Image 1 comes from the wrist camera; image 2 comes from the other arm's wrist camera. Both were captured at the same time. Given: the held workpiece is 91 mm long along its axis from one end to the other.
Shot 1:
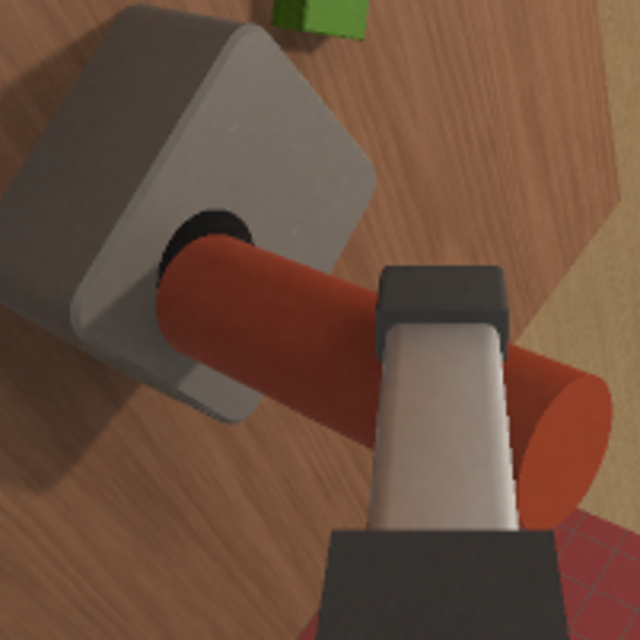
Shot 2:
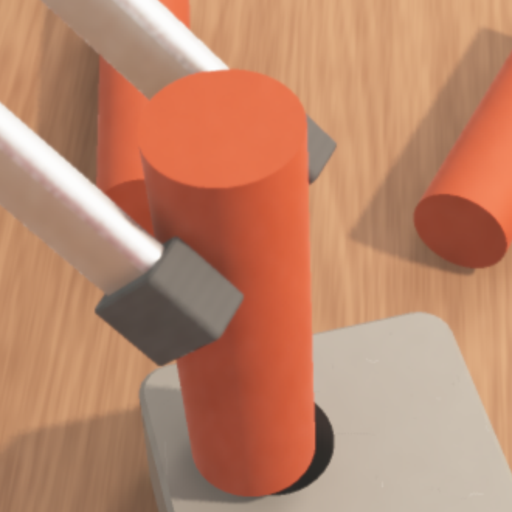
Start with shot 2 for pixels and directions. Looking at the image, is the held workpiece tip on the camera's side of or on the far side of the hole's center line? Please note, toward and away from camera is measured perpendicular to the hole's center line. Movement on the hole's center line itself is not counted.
Camera's side
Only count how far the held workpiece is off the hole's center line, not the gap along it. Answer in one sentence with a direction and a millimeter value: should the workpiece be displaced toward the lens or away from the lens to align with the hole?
It should be displaced 2.3 mm away from the lens.
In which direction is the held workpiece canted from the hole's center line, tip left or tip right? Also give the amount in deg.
3 degrees right
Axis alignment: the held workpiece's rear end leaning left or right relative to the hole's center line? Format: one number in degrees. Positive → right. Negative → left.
-3
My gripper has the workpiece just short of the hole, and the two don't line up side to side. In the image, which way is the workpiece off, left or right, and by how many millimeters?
Left, 4.0 mm
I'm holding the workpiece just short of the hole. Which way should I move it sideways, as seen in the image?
Right.
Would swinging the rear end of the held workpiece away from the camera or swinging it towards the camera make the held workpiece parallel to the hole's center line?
Towards
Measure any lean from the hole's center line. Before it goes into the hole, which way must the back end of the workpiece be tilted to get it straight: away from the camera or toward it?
The back end must be tilted 3° toward the camera.
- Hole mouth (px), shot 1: (208, 272)
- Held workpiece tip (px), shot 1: (209, 296)
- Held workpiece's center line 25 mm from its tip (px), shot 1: (288, 331)
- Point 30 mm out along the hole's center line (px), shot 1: (312, 311)
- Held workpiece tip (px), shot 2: (253, 443)
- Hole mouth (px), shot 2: (271, 440)
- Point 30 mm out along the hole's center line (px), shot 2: (273, 363)
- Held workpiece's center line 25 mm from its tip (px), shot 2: (246, 374)
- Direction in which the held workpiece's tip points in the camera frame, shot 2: [0.06, 0.57, 0.82]
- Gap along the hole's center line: 2.6 mm
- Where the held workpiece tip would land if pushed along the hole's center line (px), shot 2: (253, 449)
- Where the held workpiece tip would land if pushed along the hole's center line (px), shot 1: (201, 293)
